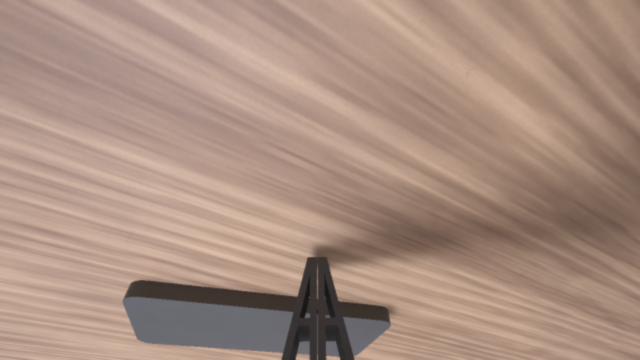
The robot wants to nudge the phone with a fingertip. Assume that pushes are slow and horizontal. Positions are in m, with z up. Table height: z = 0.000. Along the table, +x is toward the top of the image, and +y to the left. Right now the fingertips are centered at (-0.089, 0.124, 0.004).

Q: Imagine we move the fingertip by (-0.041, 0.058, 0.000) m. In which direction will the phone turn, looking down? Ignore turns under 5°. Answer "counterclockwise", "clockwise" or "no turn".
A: counterclockwise

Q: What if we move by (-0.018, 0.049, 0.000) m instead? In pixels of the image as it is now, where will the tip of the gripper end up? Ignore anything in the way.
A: (217, 287)

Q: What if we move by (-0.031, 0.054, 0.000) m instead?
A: (213, 299)
